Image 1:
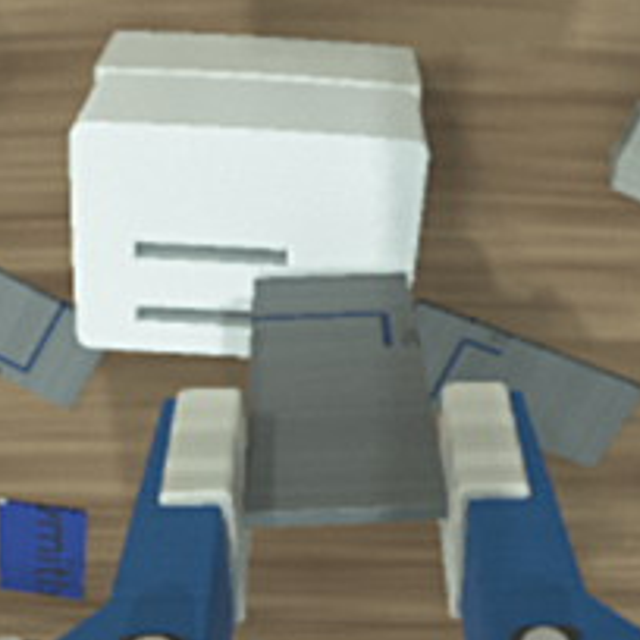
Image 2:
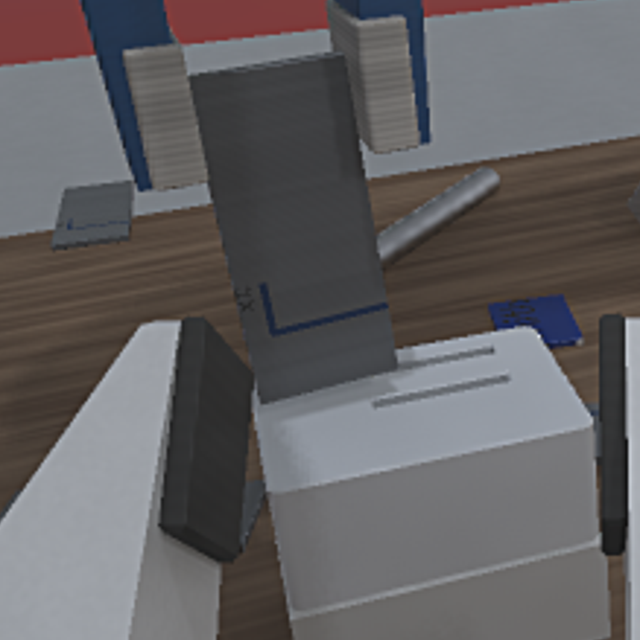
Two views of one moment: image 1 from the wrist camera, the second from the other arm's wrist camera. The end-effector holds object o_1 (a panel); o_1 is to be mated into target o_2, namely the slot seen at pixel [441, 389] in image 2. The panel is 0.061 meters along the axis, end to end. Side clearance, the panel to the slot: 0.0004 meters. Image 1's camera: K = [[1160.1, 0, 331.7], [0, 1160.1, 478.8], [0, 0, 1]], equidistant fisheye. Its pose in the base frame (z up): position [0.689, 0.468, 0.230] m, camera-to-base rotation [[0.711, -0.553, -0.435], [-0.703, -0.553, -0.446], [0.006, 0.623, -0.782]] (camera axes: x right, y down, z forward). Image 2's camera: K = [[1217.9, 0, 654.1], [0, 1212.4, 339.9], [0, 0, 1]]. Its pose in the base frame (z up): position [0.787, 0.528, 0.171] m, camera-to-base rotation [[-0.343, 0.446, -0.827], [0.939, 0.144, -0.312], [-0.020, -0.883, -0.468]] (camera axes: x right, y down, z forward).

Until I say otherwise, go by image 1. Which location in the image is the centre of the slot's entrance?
[211, 254]
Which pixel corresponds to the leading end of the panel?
[330, 280]
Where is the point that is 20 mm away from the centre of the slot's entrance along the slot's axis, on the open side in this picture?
[200, 313]
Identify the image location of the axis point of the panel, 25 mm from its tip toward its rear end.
[335, 360]
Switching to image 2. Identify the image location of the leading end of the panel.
[330, 384]
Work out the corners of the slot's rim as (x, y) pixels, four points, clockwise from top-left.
[371, 398], [506, 372], [510, 380], [374, 407]
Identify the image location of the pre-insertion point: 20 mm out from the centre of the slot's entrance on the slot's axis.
[430, 297]
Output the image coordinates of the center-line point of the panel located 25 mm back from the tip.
[305, 263]
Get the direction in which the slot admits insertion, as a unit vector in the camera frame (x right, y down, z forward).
[0.02, 0.88, 0.47]
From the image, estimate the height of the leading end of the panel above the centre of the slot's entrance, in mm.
5.4
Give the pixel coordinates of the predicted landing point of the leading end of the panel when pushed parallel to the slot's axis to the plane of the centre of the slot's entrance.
[334, 409]
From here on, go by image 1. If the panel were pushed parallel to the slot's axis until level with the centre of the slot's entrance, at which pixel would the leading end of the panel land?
[330, 265]
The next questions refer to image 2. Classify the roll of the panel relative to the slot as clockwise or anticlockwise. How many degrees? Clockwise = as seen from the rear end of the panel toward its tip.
6 deg anticlockwise
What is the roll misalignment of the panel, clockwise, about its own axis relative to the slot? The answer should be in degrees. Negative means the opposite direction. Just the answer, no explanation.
-6
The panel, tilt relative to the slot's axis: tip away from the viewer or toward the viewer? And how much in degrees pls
0 deg
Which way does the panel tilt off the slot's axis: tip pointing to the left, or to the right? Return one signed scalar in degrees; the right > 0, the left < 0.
+2
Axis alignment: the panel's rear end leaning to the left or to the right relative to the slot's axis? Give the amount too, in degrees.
2 deg left
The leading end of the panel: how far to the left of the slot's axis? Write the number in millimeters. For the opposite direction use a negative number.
+20.4
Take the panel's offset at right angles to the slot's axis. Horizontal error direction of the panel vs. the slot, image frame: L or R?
L
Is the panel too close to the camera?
Yes.
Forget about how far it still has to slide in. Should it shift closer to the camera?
No
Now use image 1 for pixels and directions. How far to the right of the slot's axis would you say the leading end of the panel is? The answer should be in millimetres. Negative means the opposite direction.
+20.5
